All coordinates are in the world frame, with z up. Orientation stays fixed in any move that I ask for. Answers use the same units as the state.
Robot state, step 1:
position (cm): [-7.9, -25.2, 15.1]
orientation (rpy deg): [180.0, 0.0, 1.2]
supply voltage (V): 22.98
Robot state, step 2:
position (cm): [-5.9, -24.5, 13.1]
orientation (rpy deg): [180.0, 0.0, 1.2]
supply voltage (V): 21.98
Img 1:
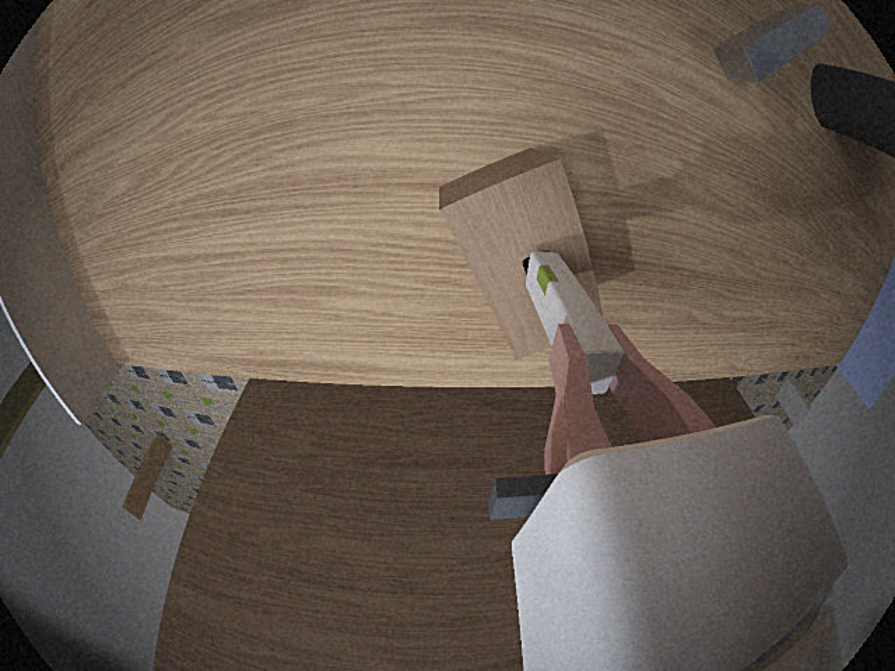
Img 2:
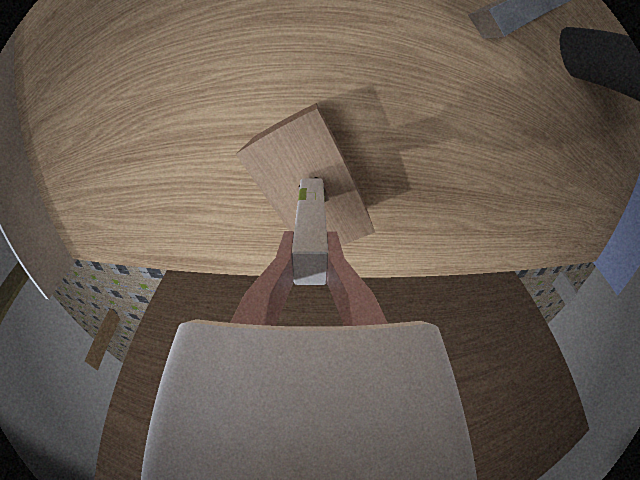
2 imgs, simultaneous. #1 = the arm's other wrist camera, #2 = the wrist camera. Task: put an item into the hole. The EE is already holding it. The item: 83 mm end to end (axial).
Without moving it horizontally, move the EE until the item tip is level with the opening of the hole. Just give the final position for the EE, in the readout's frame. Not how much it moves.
[-5.9, -24.5, 12.5]
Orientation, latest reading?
[180.0, 0.0, 1.2]
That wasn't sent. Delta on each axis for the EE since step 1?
[2.0, 0.7, -2.0]
